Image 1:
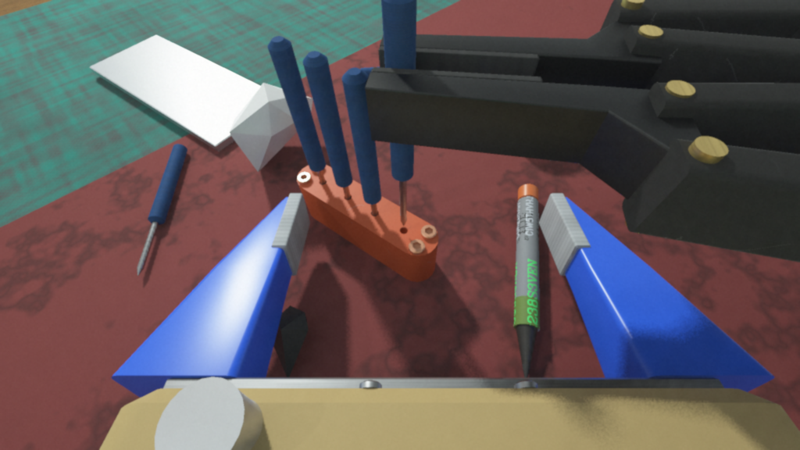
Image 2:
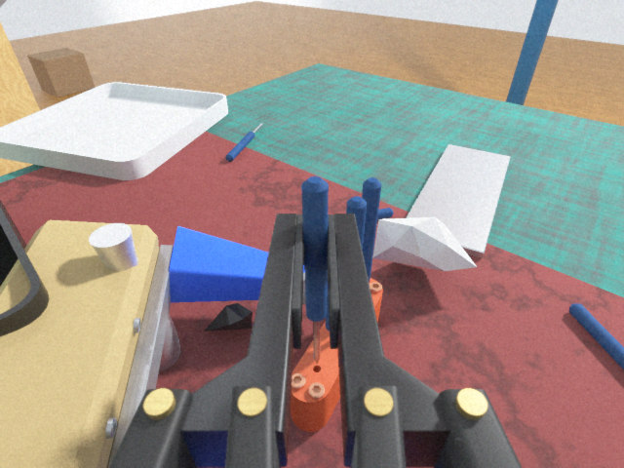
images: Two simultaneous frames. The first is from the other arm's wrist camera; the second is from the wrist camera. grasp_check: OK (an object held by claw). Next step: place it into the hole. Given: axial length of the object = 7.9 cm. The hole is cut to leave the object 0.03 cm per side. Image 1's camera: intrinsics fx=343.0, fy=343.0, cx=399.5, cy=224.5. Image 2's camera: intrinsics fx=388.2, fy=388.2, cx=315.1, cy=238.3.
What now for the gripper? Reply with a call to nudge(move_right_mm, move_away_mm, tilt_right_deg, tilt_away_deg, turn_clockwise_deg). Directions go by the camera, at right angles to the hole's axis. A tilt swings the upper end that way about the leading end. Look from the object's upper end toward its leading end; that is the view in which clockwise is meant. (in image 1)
nudge(0.0, 0.0, 0, 1, 0)
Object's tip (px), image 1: (403, 225)
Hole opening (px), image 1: (403, 230)
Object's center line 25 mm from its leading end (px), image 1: (402, 181)
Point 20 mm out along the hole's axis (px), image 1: (402, 197)
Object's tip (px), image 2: (316, 363)
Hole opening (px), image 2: (316, 368)
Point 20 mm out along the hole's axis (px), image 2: (316, 335)
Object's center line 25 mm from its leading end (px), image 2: (316, 320)
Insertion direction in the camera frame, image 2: [0.00, 0.78, 0.62]
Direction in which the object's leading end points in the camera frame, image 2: [0.01, 0.78, 0.63]
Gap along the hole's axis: 0.0032 m
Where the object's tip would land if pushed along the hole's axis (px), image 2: (316, 368)
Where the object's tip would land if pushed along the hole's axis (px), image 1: (403, 230)
